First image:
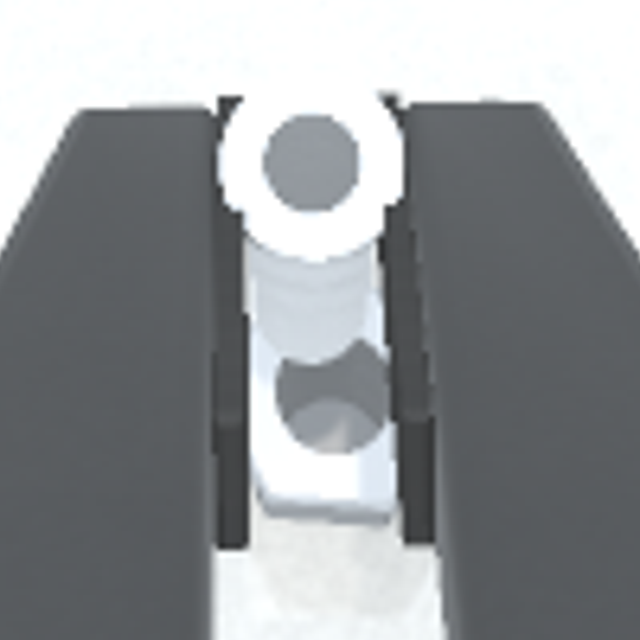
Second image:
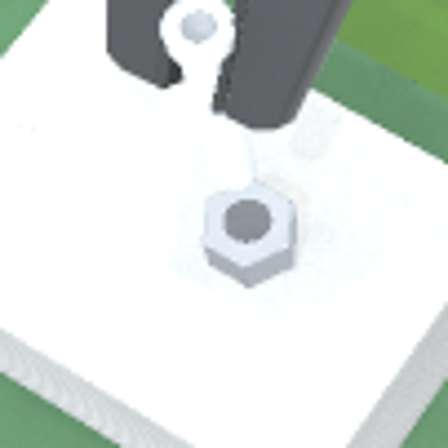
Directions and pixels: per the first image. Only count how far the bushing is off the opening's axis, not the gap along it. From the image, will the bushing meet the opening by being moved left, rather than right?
No
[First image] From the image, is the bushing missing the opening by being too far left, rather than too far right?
Yes
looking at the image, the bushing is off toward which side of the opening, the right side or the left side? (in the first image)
the left side
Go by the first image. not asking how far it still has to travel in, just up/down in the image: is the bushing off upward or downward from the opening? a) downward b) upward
b
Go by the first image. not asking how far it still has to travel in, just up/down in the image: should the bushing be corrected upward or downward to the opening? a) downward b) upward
a
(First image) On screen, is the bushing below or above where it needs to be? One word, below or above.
above
